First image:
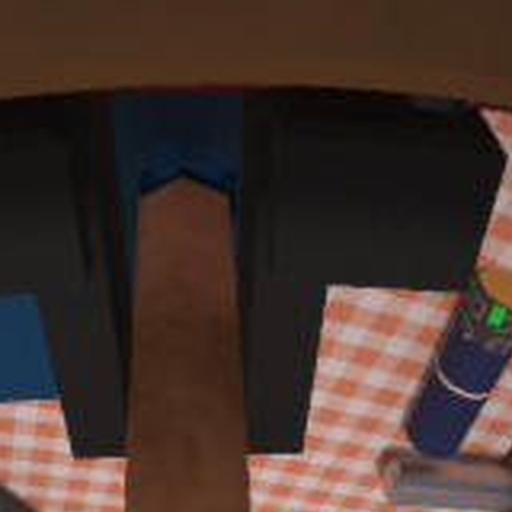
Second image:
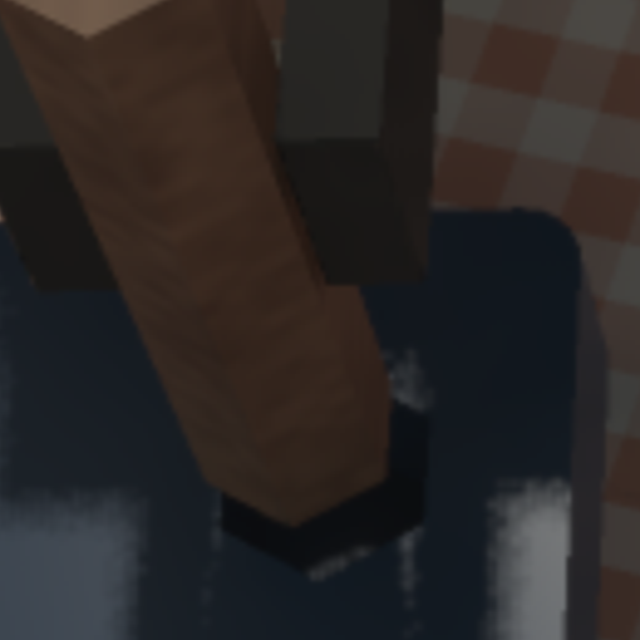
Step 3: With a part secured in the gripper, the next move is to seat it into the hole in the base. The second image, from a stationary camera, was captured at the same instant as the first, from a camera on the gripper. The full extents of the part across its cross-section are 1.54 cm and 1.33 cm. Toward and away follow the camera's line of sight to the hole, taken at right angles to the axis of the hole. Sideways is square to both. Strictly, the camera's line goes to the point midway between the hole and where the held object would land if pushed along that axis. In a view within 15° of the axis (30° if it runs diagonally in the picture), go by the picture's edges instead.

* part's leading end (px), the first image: [184, 217]
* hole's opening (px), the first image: [188, 194]
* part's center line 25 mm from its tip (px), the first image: [185, 321]
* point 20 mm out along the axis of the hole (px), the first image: [189, 268]
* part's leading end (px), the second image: [299, 433]
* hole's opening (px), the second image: [325, 472]
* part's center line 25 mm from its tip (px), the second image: [237, 275]
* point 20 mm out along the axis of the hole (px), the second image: [277, 352]
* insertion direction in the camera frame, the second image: [0.05, 0.49, 0.87]
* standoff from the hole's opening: 0.0068 m
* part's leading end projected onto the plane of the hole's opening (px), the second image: [315, 472]
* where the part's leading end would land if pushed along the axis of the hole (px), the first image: [184, 194]
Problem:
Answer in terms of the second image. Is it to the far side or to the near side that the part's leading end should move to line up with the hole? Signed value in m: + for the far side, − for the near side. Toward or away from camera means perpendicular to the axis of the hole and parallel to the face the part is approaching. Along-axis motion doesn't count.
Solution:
-0.0003
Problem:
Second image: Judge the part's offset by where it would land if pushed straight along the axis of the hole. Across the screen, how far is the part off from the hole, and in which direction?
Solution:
0.7 mm to the left
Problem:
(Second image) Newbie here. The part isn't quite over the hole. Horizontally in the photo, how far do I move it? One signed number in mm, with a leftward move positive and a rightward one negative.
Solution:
-0.7 mm
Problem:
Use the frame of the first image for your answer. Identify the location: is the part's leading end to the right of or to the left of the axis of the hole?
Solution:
left
